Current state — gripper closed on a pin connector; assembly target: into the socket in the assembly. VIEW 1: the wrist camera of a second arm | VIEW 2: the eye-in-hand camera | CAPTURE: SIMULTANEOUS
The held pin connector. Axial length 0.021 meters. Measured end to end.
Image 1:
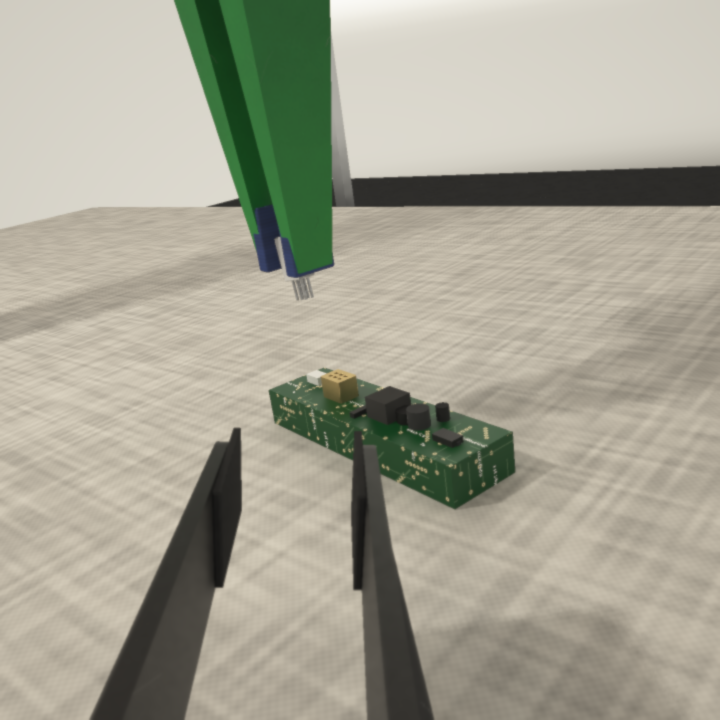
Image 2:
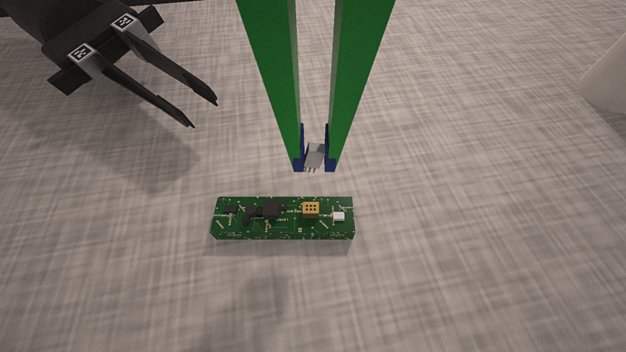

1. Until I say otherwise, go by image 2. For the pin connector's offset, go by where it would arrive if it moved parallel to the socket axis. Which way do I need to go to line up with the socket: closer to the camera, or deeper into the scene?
Closer to the camera.

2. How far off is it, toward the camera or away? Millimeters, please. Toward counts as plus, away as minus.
-8.6 mm

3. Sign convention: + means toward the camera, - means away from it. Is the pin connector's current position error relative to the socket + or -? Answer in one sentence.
The error is -.

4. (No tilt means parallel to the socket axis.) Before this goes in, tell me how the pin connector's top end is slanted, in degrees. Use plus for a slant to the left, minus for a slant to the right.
-11°

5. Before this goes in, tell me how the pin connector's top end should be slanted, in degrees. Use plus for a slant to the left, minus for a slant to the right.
+11°

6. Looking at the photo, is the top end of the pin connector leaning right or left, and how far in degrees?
Right, 11°

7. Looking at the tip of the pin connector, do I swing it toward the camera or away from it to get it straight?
Toward

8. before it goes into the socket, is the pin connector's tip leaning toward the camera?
no
